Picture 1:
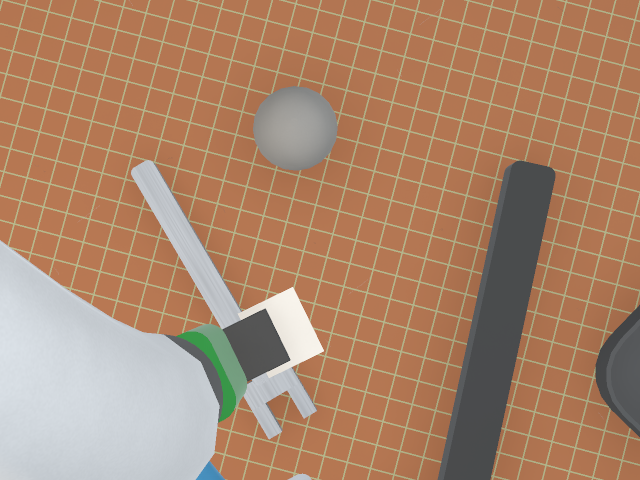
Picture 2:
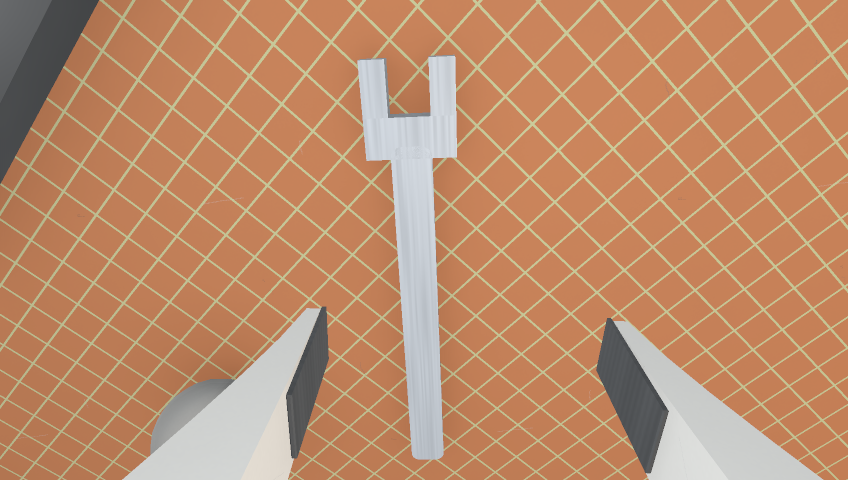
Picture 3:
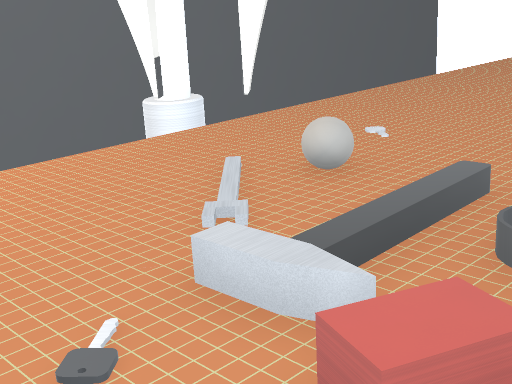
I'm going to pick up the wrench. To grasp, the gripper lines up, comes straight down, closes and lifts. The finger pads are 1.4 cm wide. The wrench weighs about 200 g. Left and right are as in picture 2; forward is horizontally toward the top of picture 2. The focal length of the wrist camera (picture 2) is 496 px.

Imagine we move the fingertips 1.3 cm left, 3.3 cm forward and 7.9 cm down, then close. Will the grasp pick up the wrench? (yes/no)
yes

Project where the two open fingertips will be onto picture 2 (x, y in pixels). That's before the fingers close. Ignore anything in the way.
(327, 127) and (506, 134)

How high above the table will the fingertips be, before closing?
0.6 cm

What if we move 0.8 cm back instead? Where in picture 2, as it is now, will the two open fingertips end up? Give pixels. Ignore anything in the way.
(332, 361) and (598, 372)
